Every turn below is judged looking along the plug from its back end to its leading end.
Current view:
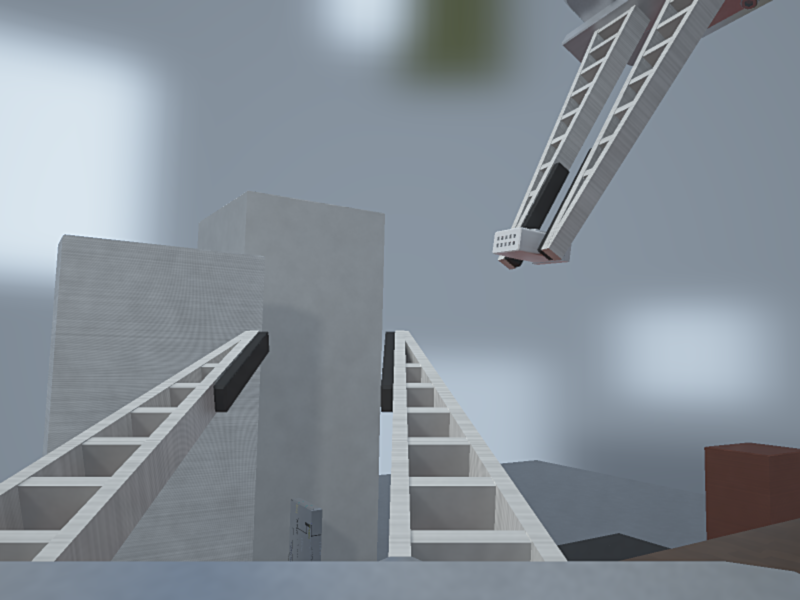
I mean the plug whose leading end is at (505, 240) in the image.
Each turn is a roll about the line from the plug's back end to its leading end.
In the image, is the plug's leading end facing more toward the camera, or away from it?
toward
